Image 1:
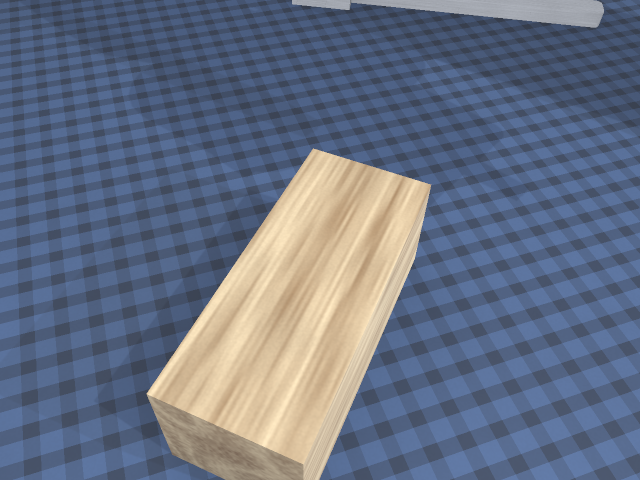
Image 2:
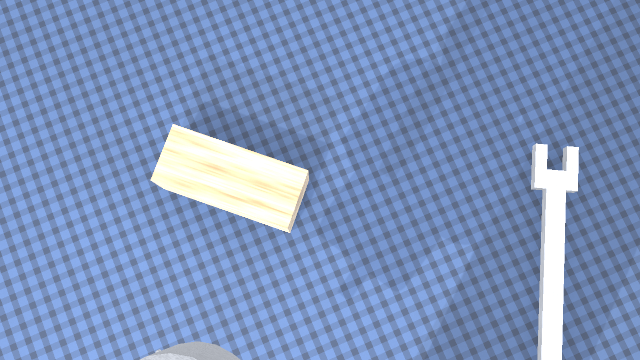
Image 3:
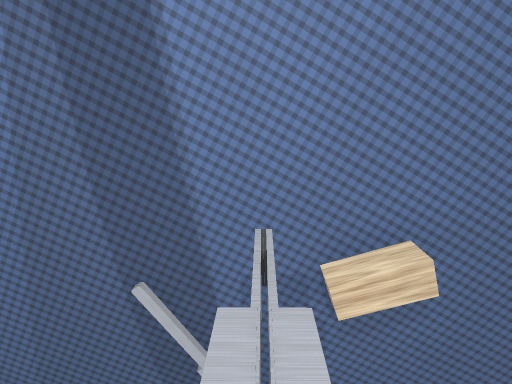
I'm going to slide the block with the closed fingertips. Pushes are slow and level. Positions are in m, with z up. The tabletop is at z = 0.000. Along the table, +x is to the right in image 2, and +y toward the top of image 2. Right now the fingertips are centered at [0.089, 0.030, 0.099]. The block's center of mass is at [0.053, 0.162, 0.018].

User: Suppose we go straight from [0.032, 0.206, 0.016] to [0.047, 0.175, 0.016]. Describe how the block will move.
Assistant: It slides, and turns counterclockwise by about 20° (seen from above).
